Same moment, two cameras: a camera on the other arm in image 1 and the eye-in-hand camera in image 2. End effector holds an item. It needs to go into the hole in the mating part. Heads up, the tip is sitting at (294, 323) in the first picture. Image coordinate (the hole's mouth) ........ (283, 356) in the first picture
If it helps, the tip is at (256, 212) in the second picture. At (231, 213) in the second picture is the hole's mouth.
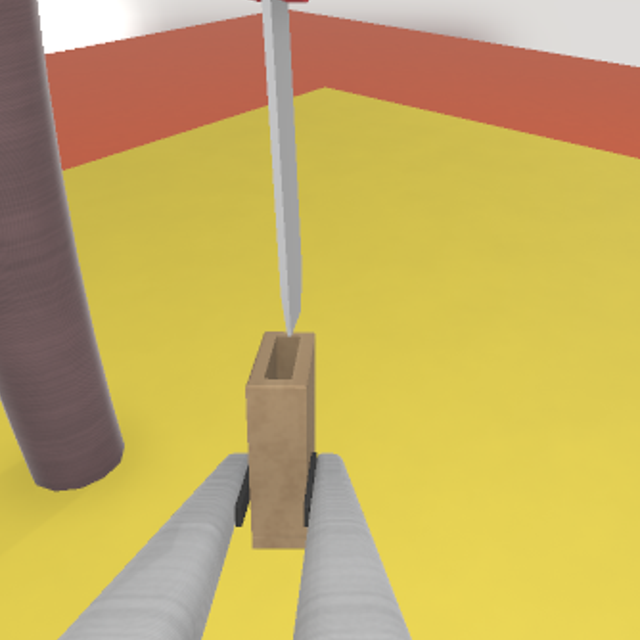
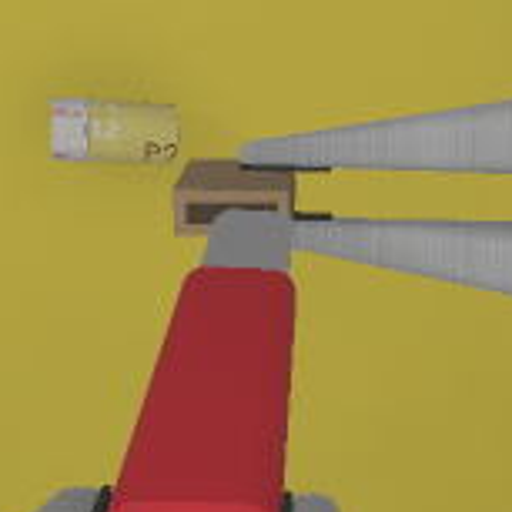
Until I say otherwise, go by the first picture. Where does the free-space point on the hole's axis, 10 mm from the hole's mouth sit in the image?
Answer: (282, 307)
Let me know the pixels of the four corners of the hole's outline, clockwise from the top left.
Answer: (276, 336), (300, 336), (291, 379), (263, 378)
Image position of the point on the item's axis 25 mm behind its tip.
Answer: (286, 181)
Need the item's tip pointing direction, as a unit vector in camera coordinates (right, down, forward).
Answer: [-0.02, 0.92, 0.39]
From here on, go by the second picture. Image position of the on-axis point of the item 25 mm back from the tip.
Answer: (249, 248)
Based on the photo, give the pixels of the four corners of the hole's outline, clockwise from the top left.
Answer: (185, 202), (276, 203), (277, 224), (186, 224)
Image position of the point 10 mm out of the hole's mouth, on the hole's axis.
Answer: (227, 225)
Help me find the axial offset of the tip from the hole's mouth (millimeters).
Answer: 9.2
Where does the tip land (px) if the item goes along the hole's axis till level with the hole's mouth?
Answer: (259, 202)
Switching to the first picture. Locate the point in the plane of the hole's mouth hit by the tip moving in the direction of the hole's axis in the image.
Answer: (295, 370)
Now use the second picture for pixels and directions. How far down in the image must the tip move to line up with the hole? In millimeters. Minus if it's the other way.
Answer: 2.5
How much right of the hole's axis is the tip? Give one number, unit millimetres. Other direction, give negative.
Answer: 6.1
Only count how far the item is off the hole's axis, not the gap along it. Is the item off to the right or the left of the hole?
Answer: It's off to the right.
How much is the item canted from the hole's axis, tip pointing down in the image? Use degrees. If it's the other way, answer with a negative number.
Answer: -2
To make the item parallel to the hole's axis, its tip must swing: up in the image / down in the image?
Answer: Down
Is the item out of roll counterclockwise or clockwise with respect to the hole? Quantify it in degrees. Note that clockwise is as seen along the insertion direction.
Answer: 3° clockwise
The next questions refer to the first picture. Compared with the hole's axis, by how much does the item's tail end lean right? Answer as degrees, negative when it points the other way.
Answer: -2
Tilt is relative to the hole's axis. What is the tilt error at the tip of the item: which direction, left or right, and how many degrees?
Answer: Right, 2°
